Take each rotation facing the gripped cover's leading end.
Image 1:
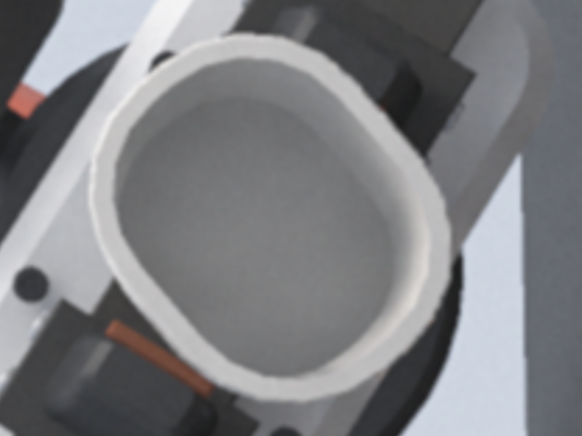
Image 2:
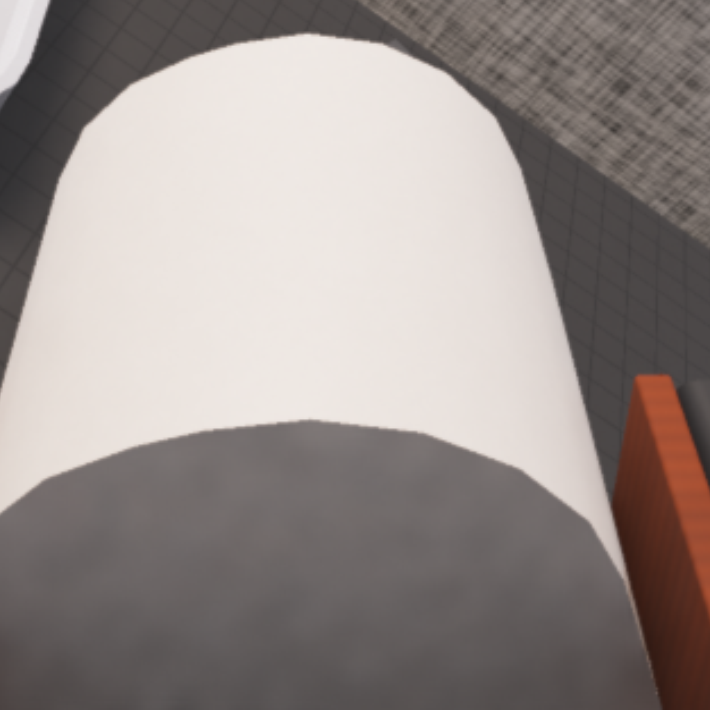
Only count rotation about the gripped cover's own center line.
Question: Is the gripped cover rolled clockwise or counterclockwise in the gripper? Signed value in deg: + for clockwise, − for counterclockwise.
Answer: 17
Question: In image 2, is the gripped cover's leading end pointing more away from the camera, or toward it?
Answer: away
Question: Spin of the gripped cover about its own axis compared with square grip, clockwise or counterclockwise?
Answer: clockwise
